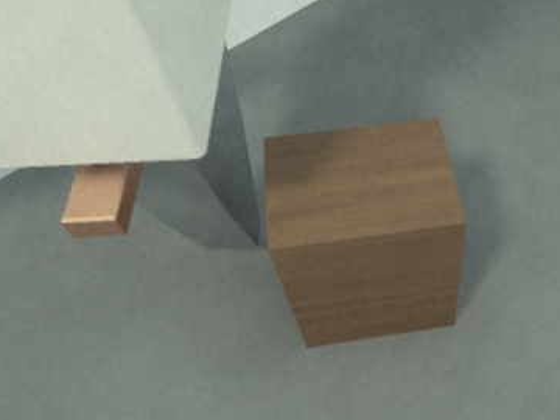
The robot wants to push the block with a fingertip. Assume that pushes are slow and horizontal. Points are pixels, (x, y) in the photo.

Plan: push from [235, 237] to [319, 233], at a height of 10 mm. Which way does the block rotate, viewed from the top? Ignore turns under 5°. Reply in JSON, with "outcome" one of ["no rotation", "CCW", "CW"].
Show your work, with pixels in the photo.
In the photo, it goes mostly right.
The center of mass is at [368, 240]. Projected to the push's height, it's at [372, 273].
The push's line passes above the center of mass.
Pushing right, above the center of mass, turns it clockwise.
Answer: {"outcome": "CW"}
